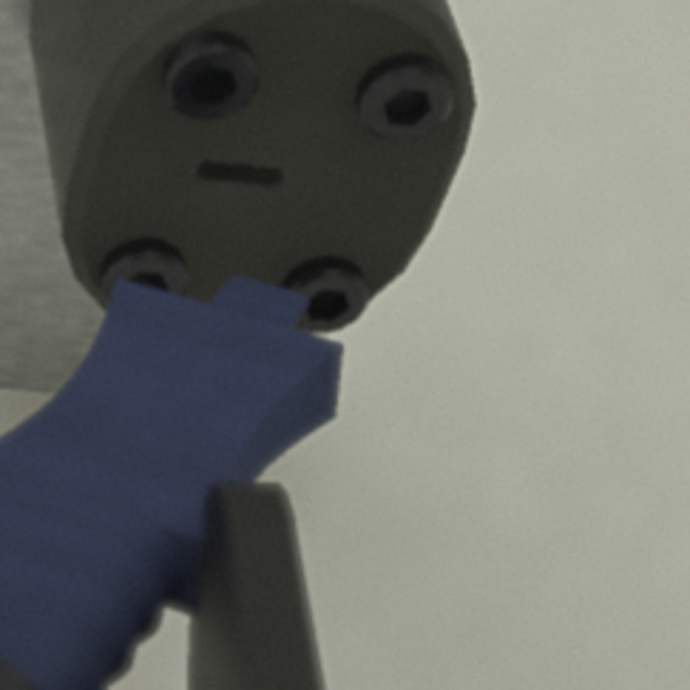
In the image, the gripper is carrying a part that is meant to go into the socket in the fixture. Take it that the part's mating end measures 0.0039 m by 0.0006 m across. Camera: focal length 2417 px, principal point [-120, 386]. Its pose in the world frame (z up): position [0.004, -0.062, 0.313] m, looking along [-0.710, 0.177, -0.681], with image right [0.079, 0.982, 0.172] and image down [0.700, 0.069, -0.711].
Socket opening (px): [240, 176]
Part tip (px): [269, 290]
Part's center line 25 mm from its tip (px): [21, 610]
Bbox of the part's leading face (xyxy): [230, 273, 308, 306]
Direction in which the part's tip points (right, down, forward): [0.50, -0.53, 0.69]
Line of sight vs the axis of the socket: 41°
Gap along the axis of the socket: 8.2 mm
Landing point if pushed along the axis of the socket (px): [240, 176]

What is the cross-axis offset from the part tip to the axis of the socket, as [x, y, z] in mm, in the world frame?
[0.0, 0.0, 0.0]

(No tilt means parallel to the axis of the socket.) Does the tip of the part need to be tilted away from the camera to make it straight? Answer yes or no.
no

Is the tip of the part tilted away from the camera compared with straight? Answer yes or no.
yes

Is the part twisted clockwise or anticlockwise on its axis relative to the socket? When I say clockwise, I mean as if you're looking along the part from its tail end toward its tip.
Anticlockwise

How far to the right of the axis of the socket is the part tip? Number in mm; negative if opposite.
0.0

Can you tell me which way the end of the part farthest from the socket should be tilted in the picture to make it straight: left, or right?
Right

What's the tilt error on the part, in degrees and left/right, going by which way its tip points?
29° right

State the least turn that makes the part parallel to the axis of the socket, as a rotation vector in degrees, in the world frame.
[0, 0, 34]

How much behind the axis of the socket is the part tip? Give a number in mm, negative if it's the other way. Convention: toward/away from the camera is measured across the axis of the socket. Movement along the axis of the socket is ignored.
0.0

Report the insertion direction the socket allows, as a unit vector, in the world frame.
[-1.00, 0.03, 0.00]
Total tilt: 34°
